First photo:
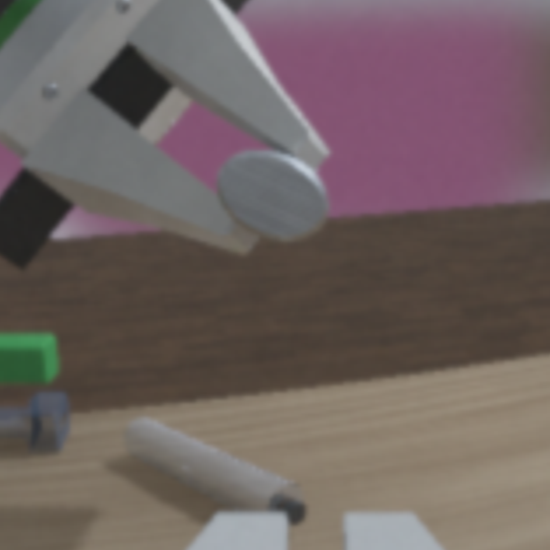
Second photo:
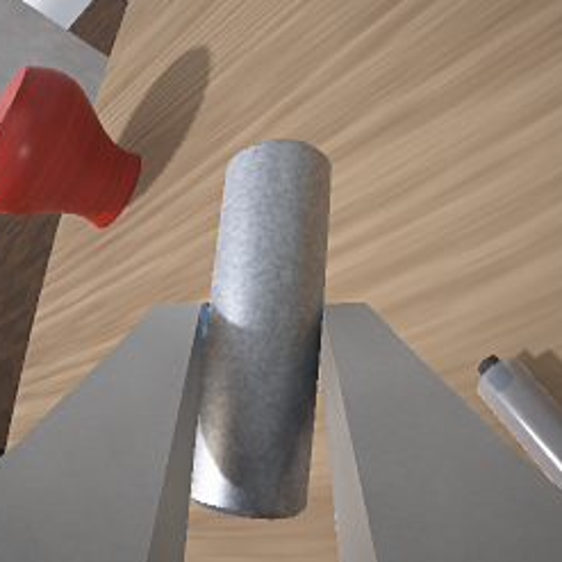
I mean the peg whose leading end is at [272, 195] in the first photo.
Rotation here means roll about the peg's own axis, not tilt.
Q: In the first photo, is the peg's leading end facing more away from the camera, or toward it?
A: Toward
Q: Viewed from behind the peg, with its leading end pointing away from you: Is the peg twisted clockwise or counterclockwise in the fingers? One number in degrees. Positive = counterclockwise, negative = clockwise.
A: -15
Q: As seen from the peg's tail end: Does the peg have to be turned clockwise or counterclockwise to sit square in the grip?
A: Counterclockwise
